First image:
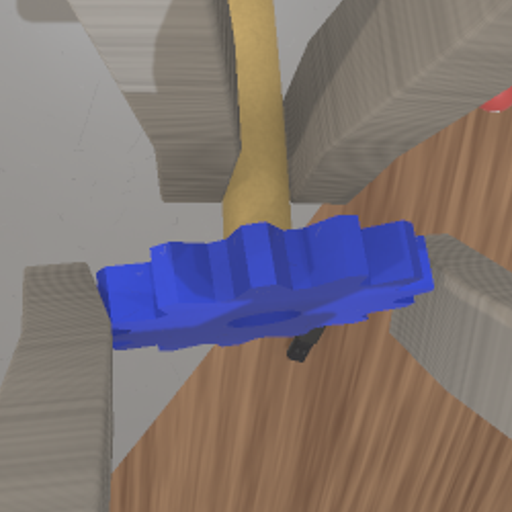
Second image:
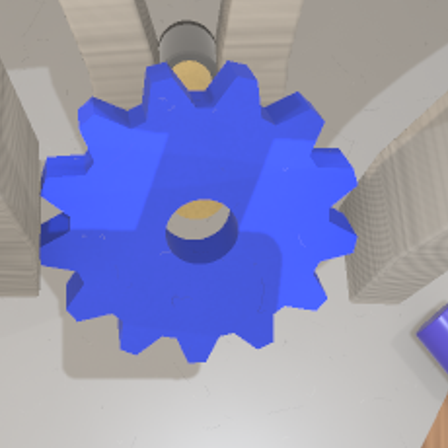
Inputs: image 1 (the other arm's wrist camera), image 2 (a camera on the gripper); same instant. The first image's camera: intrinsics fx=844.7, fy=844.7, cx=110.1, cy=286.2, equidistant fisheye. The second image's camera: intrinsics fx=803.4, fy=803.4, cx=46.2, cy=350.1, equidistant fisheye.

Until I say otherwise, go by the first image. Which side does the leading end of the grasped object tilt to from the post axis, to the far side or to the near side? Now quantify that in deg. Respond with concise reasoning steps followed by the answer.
Leading end at (255, 268)
10 mm back along its center line: (265, 330)
If it were straight, that would be at (258, 330)
The difference has a component of 0.4 px to the far side
At about 1.13 px/mm, that's 0.4 / 1.13 = 0.4 mm
Its back end leans asin(0.4 / 10) = 2° that way, so its leading end points to the near side
Final answer: near side, 2°
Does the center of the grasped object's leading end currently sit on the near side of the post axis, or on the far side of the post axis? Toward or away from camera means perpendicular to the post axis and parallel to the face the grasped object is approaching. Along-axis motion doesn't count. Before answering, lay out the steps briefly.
The first image: leading end at (255, 268), post at (258, 244)
The second image: leading end at (195, 209), post at (195, 191)
Let g be the gap along the axis, d the offset away from the first image's camera, and s the offset to the right in the first image
s ≈ -0.5 mm
In the first image it looks 3.7 mm out along the axis: 0.96 g + 0.27 d = 3.7
In the second image it looks 3.0 mm out along the axis: 0.43 g + 0.89 d - 0.16 s = 3.0
Solving: g = 3.4 mm, d = 1.6 mm
Final answer: far side
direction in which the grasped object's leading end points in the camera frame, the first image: [-0.12, -0.97, 0.21]
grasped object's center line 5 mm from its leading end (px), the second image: (199, 223)
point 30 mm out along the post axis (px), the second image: (199, 283)
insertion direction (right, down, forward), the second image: [0.14, -0.60, 0.79]
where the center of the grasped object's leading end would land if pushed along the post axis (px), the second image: (195, 200)
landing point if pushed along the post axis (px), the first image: (255, 247)
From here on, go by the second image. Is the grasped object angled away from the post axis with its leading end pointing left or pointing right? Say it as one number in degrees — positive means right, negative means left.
-7
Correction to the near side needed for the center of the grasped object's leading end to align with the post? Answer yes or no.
yes
